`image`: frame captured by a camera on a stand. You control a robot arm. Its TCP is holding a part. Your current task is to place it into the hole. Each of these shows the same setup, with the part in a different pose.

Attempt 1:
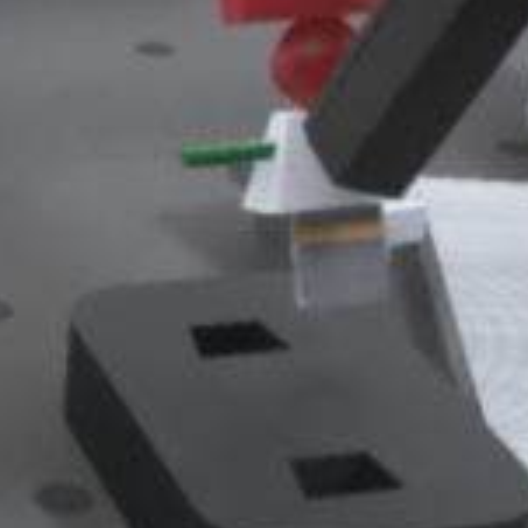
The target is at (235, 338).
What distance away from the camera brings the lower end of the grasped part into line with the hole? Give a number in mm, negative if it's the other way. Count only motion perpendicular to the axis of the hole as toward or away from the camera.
0

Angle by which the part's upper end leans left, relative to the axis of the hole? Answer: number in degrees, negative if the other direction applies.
+11

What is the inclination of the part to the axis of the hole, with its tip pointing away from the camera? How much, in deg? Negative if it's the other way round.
-19

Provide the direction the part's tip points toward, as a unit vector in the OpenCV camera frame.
[0.09, 0.99, 0.13]

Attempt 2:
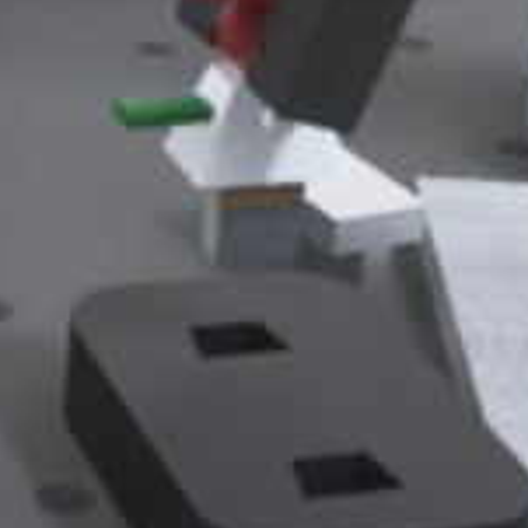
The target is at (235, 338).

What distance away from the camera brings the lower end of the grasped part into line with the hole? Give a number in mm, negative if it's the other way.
0

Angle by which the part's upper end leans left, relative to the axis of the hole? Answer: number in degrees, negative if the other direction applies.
0

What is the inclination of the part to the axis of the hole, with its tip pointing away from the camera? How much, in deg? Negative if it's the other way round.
0

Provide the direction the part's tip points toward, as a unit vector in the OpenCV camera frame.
[-0.05, 0.89, 0.46]

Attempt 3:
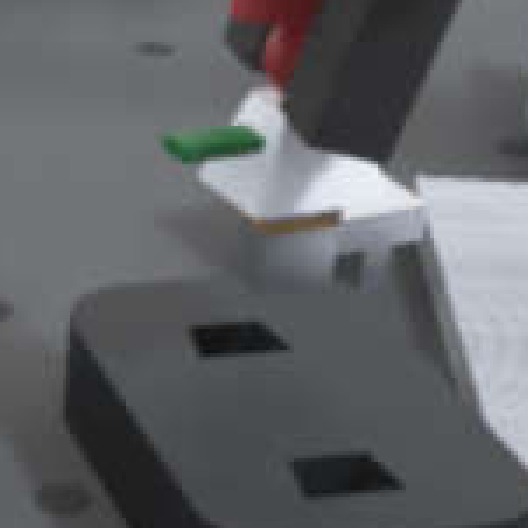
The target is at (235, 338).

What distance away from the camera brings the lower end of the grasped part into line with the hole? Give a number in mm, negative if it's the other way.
+1

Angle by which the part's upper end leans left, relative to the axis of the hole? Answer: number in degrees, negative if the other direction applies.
-2

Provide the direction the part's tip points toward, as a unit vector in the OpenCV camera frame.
[-0.09, 0.88, 0.46]

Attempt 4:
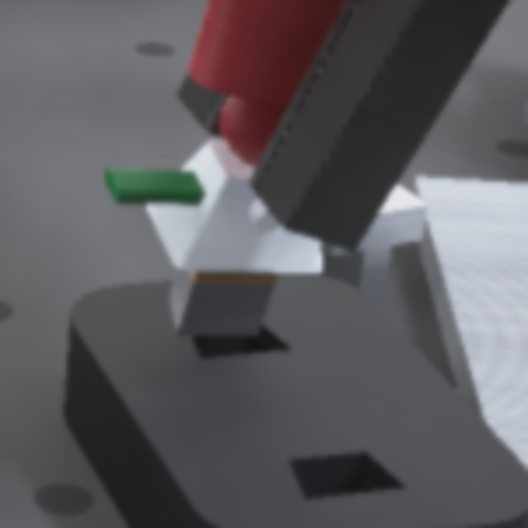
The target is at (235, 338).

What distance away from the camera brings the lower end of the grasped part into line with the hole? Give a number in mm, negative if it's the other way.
+2

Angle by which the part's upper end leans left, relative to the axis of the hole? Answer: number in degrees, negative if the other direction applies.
-10

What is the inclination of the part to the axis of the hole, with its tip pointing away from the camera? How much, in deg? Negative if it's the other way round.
+8

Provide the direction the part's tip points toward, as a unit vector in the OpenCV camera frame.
[-0.20, 0.79, 0.58]

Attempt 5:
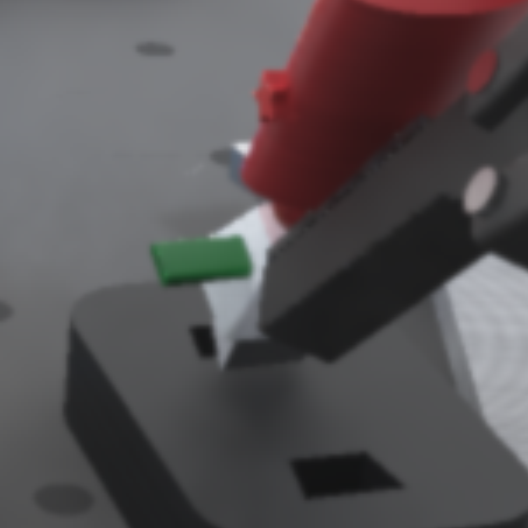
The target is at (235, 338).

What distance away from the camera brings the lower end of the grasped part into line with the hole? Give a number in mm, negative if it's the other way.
+5

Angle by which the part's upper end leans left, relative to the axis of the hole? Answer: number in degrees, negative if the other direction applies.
-12

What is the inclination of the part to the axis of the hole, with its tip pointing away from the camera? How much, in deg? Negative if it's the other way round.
+27

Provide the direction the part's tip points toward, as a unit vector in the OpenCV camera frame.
[-0.19, 0.55, 0.81]

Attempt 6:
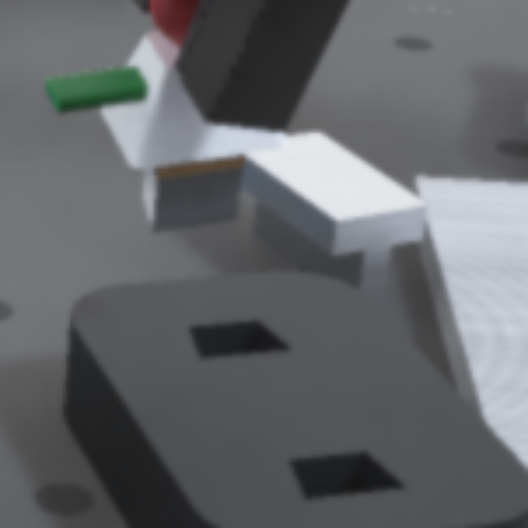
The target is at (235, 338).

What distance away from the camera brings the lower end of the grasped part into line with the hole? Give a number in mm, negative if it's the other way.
+1

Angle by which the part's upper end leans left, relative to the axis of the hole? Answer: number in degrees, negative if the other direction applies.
0

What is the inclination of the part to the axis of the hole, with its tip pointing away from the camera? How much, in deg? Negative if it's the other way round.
+13

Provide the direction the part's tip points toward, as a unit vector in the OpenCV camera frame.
[-0.02, 0.77, 0.64]

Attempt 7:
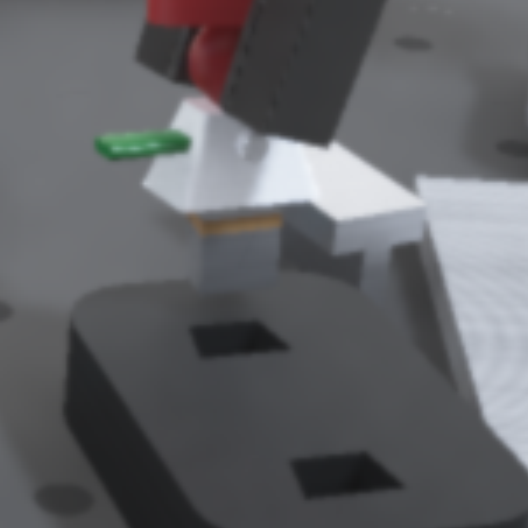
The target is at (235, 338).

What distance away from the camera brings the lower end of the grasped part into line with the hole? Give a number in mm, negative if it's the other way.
-10

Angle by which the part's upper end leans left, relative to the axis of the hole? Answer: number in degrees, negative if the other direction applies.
+4

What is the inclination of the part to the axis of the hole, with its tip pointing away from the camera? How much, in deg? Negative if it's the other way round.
-7

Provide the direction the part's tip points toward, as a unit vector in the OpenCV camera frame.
[-0.01, 0.94, 0.35]

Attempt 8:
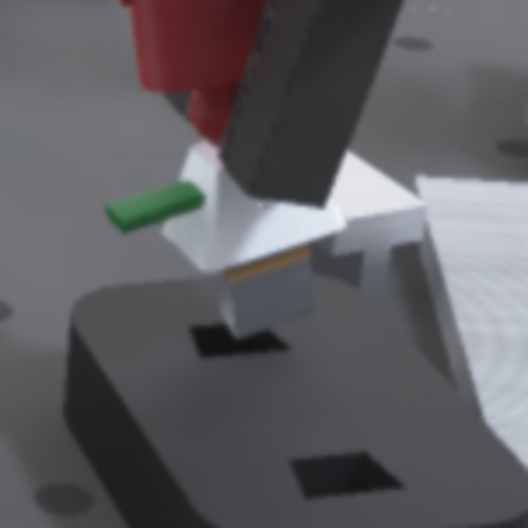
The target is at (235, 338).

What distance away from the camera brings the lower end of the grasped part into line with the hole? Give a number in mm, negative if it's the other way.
-1

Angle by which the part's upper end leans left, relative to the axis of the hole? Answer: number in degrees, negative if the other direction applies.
+11

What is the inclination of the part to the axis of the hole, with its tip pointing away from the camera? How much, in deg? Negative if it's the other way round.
+5

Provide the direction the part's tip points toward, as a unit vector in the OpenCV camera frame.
[0.15, 0.85, 0.50]
